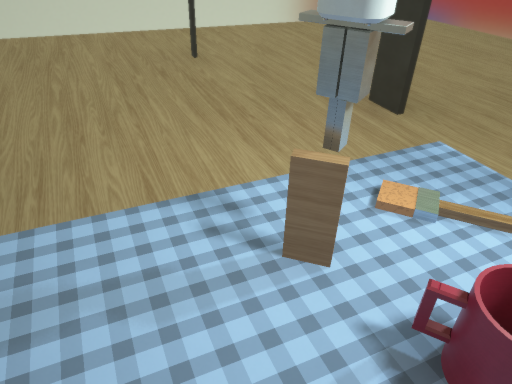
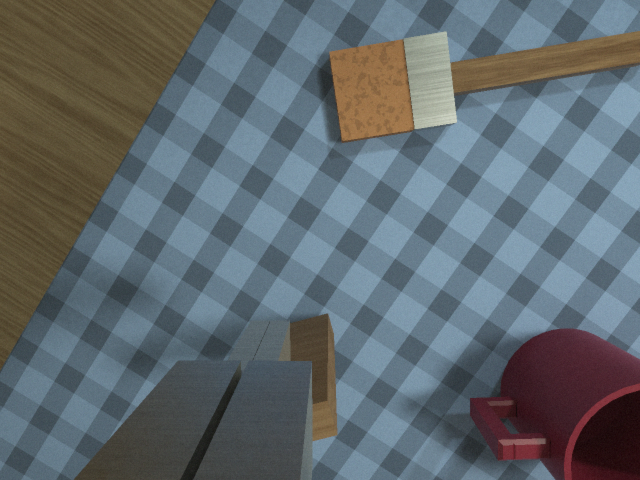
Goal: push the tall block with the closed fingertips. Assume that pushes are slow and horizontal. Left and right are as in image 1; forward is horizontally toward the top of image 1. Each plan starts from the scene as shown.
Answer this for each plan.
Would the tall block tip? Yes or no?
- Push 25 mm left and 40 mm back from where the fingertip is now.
Yes
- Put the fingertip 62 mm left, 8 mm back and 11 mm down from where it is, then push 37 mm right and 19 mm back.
Yes
